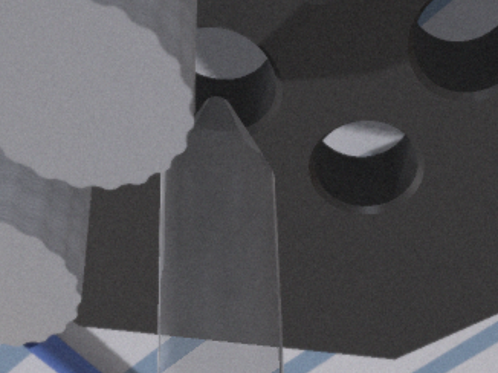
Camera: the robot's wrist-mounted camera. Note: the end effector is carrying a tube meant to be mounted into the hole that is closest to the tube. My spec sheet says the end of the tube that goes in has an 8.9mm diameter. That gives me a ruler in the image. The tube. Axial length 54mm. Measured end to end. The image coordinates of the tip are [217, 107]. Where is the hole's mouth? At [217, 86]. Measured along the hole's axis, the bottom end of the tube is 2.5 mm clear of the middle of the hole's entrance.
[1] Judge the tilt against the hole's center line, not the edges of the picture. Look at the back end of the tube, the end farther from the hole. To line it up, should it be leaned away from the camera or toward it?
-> Toward it
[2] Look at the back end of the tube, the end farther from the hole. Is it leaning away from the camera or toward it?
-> Away
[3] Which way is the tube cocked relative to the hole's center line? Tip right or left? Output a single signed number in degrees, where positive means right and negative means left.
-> -0.9
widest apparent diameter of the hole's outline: 122 px
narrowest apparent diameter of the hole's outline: 100 px
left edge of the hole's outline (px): [157, 79]
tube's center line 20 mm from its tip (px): [220, 302]
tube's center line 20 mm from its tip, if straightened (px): [216, 288]
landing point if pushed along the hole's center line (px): [217, 87]
